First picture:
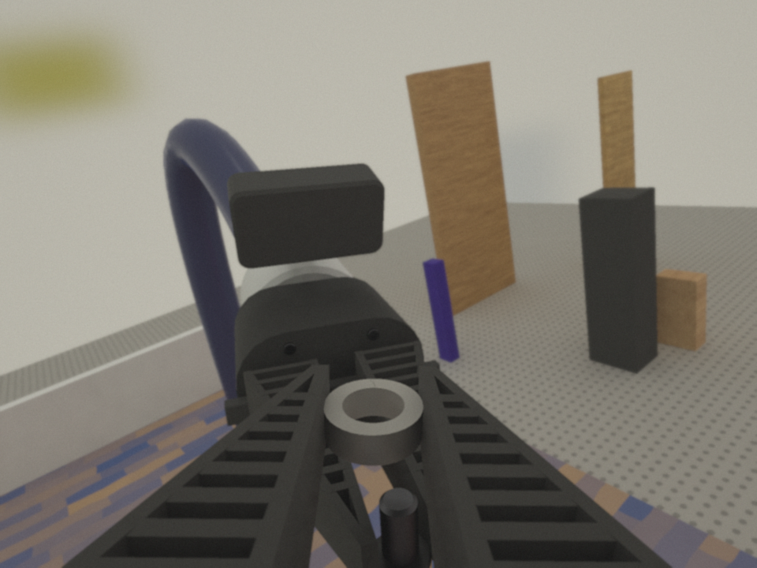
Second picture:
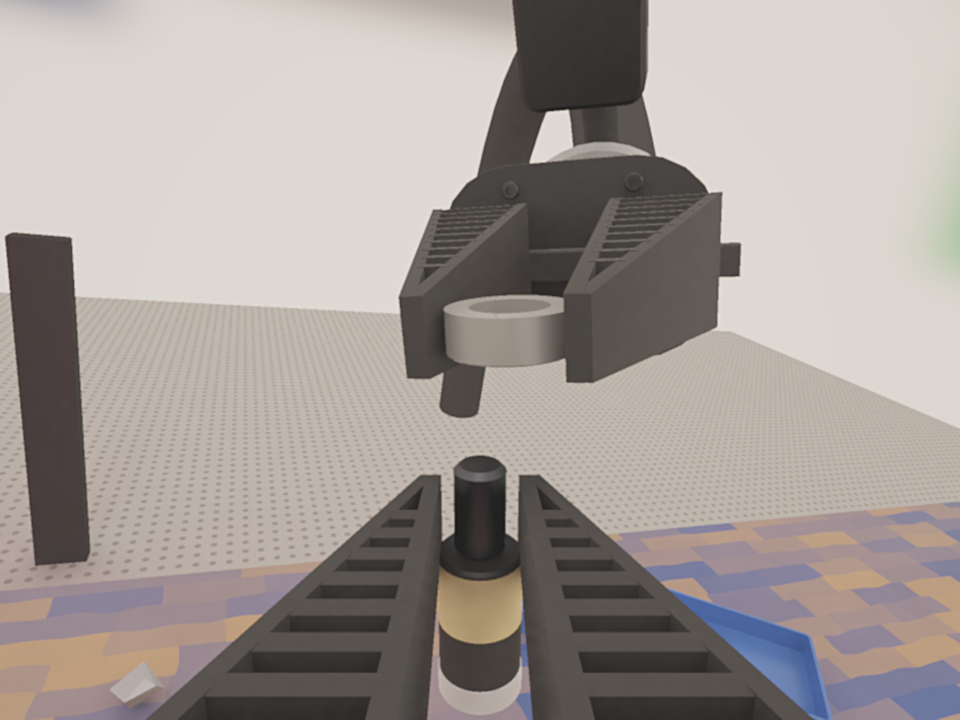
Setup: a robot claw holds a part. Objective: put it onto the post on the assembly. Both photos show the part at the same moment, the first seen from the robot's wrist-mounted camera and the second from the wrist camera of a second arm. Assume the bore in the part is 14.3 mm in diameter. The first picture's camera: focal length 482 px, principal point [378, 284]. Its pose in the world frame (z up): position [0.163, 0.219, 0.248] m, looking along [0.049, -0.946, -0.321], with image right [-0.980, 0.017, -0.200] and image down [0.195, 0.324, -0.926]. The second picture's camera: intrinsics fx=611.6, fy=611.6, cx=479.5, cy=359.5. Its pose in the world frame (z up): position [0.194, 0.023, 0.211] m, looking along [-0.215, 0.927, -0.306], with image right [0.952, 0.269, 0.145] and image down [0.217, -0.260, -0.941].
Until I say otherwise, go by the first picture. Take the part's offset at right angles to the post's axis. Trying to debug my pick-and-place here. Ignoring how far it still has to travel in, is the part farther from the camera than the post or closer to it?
Closer

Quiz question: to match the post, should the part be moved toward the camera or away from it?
Away from it

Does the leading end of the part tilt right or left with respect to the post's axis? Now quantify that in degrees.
2.7° left

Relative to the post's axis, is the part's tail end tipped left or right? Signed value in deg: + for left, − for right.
-2.7
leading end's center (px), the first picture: [373, 433]
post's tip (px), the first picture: [398, 498]
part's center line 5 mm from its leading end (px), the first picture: [373, 415]
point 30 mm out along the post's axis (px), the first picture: [393, 395]
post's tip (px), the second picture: [479, 463]
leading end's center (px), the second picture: [511, 350]
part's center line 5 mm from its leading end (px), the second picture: [510, 322]
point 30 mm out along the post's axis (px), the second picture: [479, 302]
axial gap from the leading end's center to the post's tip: 21.3 mm
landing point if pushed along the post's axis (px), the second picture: [509, 462]
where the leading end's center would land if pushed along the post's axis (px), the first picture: [378, 506]
